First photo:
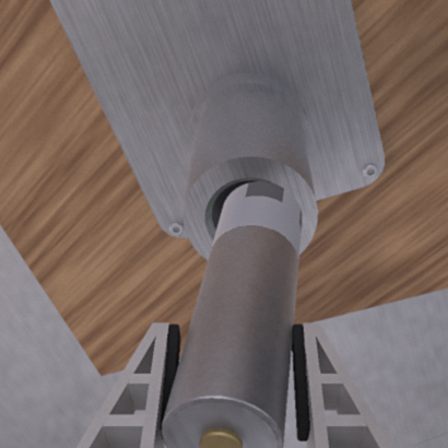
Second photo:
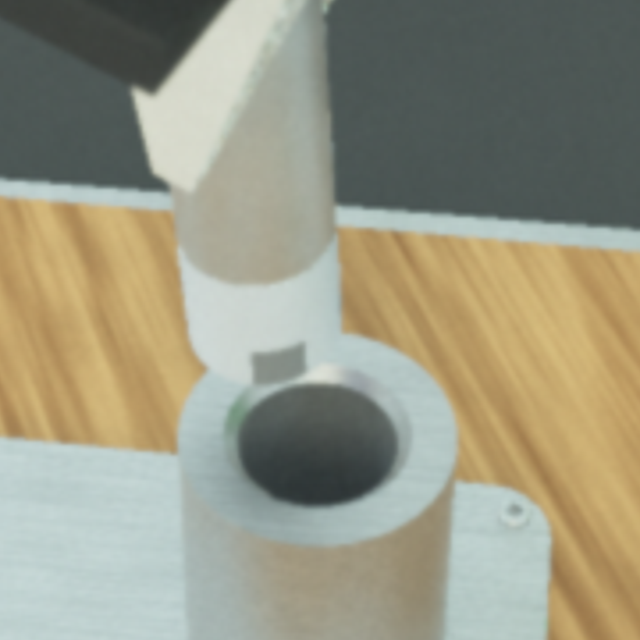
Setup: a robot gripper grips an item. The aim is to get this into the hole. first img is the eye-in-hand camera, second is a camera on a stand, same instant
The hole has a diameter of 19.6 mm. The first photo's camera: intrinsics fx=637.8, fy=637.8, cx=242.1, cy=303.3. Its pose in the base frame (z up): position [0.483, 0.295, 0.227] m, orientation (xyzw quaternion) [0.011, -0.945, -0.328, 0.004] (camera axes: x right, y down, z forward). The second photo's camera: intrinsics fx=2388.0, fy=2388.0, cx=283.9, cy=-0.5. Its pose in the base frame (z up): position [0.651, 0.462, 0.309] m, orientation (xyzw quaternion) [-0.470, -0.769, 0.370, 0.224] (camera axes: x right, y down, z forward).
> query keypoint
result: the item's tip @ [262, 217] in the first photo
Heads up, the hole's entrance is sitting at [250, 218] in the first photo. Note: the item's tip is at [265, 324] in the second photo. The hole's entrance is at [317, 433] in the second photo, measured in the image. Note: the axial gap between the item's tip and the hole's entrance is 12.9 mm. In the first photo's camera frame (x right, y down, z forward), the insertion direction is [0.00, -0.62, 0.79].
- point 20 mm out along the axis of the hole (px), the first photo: [251, 264]
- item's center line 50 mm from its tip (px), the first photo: [234, 370]
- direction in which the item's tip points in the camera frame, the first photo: [0.12, -0.62, 0.78]
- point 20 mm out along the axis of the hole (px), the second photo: [318, 318]
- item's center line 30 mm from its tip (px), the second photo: [249, 157]
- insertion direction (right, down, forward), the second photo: [0.00, 0.78, 0.62]
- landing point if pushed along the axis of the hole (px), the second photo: [266, 397]
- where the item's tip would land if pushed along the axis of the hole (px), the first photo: [260, 189]
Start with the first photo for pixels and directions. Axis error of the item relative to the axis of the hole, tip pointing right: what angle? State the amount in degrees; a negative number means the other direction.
7
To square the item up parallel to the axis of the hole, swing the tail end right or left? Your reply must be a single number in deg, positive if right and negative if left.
7
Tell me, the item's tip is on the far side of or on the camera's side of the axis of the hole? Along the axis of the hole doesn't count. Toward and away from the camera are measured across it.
camera's side
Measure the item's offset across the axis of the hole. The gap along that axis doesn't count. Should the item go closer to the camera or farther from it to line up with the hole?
Farther
